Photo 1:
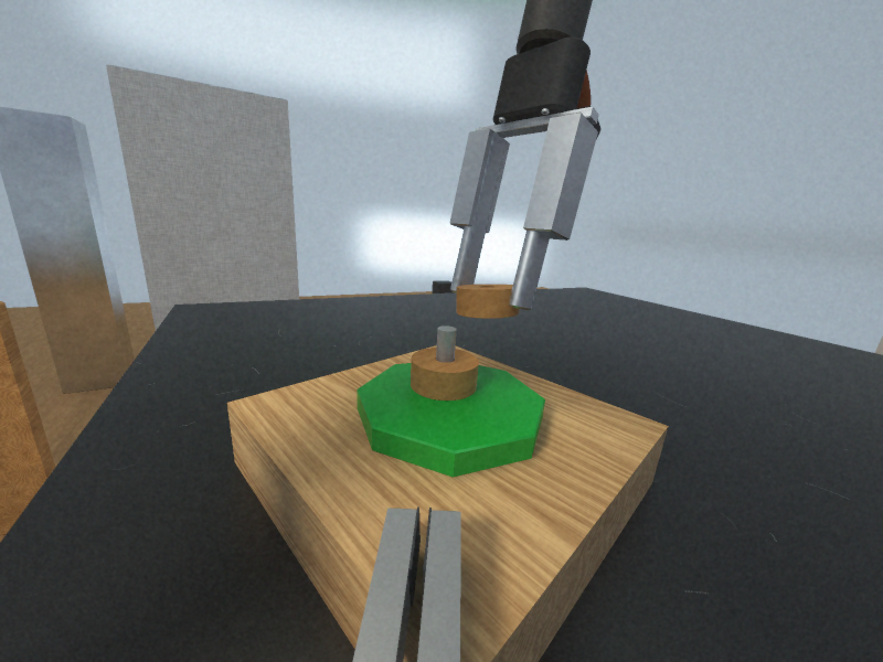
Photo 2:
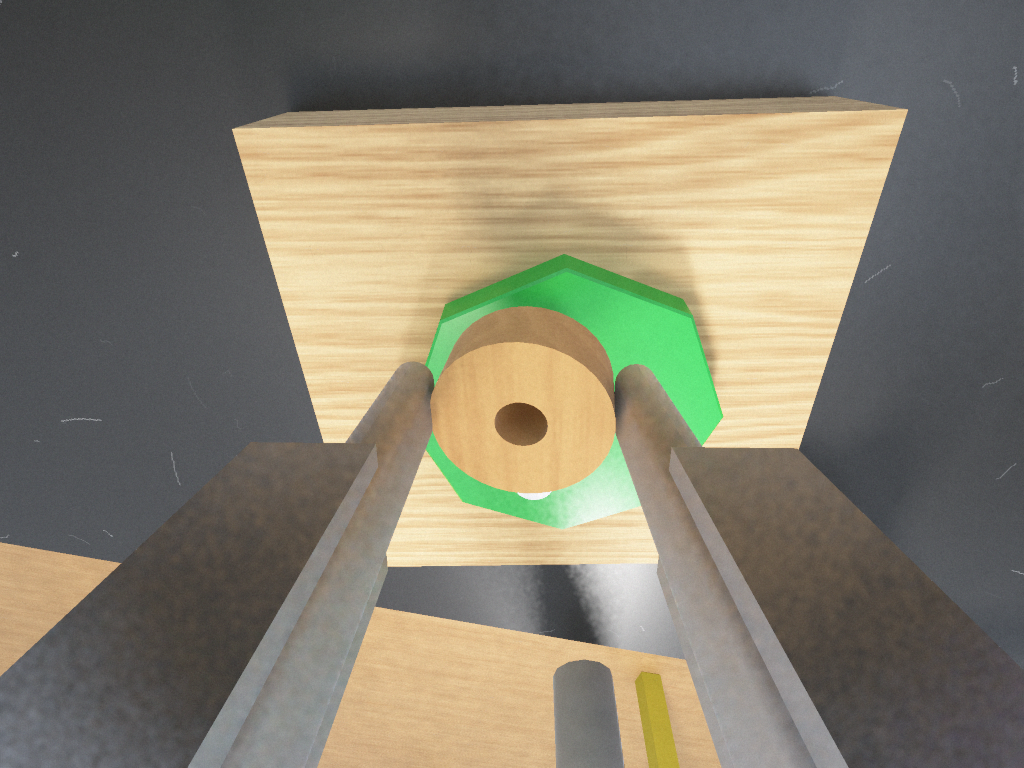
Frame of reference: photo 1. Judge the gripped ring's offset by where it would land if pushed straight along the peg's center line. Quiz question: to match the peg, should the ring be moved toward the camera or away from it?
Toward it

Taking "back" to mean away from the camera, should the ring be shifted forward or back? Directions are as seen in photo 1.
forward

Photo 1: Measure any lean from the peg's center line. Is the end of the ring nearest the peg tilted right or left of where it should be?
right

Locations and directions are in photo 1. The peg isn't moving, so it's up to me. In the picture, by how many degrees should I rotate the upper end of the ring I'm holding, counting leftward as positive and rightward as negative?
-5°

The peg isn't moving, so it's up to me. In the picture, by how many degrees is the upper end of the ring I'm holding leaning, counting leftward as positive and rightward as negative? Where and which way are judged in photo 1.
5°

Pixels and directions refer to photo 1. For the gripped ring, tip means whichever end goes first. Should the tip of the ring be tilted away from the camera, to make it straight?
Yes

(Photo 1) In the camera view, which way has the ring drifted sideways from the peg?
To the right
